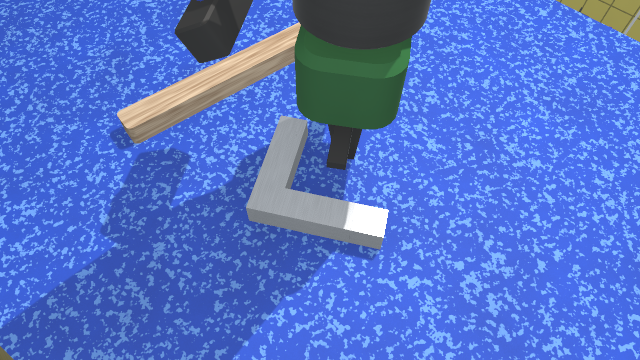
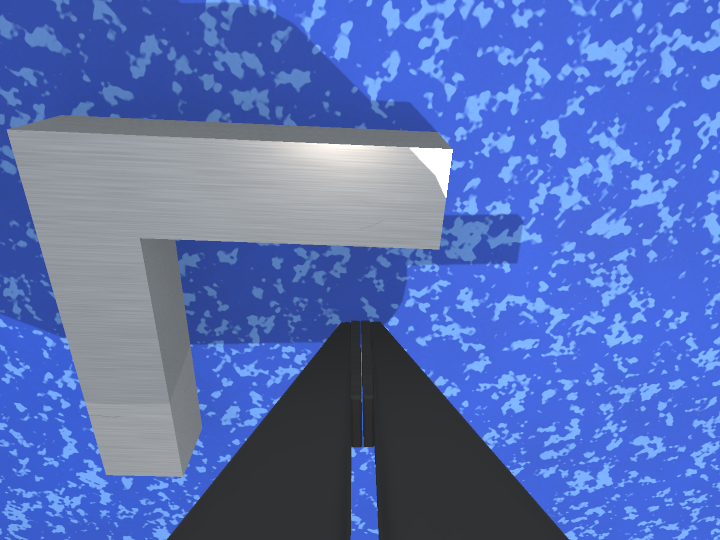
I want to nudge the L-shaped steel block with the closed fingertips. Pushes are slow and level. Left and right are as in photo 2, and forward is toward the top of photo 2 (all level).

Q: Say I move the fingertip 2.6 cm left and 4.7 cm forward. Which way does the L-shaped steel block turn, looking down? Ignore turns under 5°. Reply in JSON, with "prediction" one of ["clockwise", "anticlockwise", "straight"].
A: {"prediction": "anticlockwise"}

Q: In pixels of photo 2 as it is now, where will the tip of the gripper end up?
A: (242, 167)

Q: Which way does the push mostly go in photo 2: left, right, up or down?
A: up

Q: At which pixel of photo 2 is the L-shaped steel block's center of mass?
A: (190, 266)

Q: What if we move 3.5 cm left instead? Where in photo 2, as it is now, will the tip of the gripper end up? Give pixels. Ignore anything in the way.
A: (228, 343)
